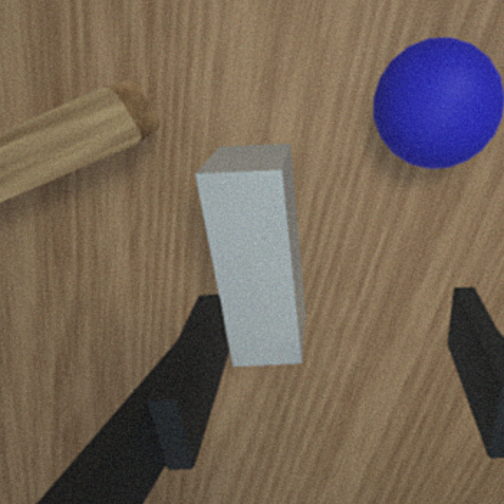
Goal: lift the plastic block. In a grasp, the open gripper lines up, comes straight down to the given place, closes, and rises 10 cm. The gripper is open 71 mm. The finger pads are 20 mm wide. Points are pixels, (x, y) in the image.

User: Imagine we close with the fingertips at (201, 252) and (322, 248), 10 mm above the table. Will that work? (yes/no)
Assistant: yes
